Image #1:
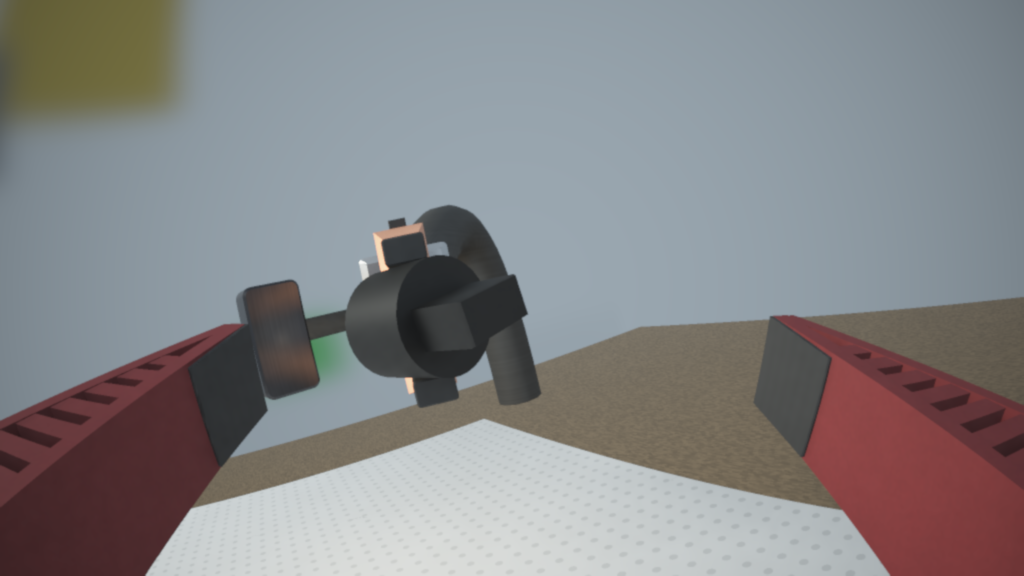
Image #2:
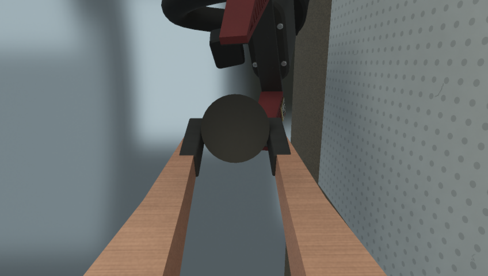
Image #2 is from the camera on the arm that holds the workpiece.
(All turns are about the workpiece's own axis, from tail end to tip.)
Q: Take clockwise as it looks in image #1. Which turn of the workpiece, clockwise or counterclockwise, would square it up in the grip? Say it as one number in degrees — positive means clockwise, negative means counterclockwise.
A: 9

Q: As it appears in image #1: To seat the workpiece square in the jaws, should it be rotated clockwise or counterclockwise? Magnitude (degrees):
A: 9 degrees clockwise

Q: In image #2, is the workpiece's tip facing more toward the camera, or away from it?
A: away

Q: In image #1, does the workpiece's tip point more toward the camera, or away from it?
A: toward

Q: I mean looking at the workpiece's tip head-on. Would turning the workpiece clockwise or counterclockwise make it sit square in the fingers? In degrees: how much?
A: 9 degrees clockwise
